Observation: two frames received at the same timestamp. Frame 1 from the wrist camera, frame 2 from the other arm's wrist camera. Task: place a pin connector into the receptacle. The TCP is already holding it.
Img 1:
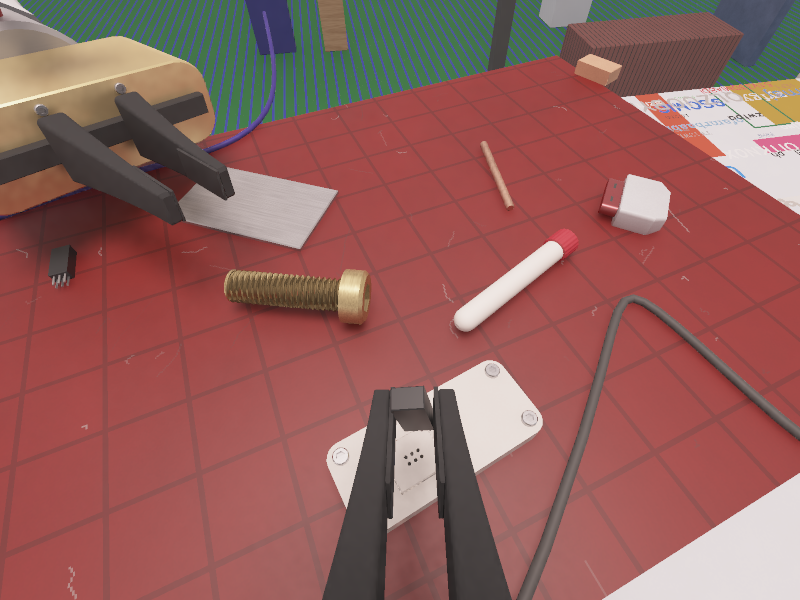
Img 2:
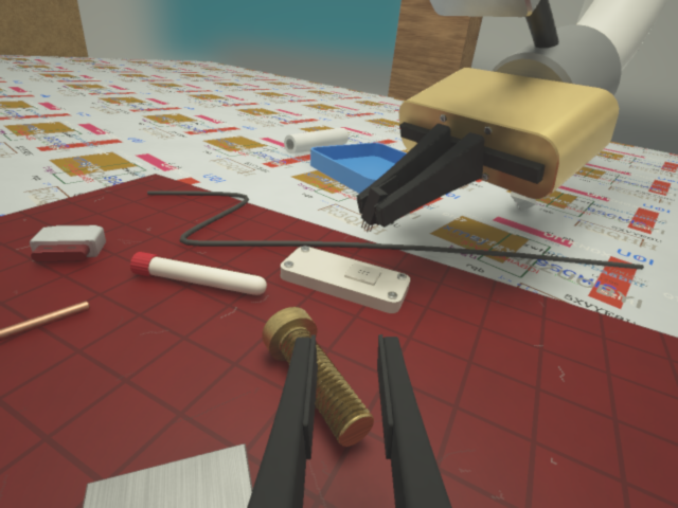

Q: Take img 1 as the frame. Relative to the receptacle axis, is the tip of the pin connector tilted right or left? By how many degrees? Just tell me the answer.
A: Right, 9°

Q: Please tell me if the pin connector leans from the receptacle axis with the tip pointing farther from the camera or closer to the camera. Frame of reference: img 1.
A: Farther

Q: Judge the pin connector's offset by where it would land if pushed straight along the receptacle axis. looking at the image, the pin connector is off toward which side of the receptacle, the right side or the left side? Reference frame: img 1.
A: the right side

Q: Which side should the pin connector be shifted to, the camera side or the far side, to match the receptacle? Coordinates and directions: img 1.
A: The camera side, 1 mm.

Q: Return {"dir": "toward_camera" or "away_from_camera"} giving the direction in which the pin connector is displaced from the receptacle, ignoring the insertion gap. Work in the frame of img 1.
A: {"dir": "away_from_camera"}

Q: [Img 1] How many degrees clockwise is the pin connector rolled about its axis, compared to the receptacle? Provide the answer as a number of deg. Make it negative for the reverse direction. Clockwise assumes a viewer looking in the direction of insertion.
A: 30

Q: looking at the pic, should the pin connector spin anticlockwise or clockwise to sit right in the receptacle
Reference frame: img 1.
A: anticlockwise
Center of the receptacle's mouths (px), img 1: [413, 456]
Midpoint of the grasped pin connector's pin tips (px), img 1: [421, 425]
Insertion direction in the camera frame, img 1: [0.01, 0.60, 0.80]
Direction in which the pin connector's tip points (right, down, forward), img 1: [0.17, 0.53, 0.83]
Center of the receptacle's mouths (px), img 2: [363, 272]
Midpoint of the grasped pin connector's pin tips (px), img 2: [365, 229]
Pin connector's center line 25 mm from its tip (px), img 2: [378, 192]
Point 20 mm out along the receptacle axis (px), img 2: [367, 244]
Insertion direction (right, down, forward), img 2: [-0.09, 0.87, 0.48]
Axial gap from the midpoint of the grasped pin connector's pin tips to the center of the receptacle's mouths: 29 mm
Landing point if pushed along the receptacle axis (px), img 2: [360, 271]
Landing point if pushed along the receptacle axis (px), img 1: [419, 453]
